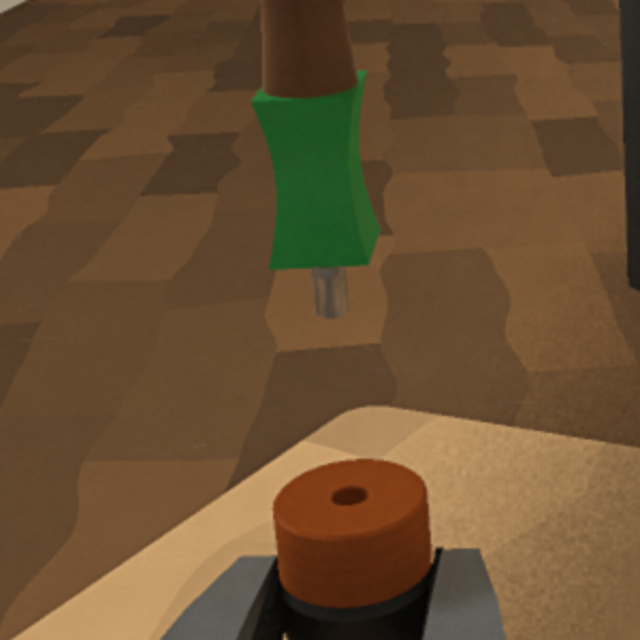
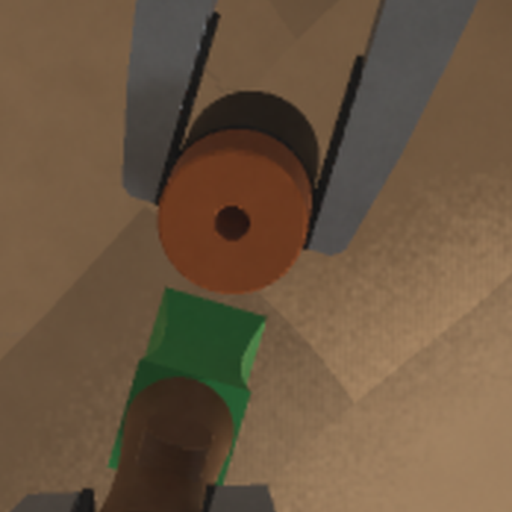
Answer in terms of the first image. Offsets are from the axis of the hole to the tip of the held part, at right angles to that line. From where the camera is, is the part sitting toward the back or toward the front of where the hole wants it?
back
